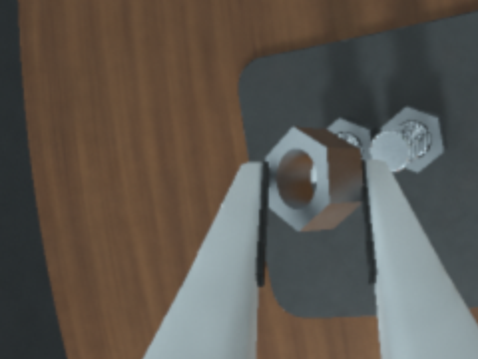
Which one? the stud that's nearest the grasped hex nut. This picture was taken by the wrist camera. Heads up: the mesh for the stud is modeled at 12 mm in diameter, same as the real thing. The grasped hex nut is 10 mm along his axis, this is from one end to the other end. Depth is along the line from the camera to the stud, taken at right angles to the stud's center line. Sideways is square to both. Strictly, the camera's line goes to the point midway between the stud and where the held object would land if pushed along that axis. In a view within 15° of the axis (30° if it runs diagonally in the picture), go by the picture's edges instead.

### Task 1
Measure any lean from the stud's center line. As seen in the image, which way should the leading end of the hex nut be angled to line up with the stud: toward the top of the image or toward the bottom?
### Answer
top
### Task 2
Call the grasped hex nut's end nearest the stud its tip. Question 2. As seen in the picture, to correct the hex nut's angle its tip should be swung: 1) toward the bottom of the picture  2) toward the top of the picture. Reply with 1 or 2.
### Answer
2
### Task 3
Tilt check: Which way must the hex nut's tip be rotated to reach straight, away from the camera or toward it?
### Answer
The tip must be rotated 21° away from the camera.
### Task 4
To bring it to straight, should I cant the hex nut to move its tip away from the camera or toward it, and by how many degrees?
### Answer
Tip away from the camera, 21°
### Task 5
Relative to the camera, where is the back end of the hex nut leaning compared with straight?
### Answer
Away from the camera
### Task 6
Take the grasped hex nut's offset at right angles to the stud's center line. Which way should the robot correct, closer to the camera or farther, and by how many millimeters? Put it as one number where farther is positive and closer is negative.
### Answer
-4.0 mm
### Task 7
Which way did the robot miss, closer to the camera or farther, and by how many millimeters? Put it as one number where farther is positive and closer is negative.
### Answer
+4.0 mm
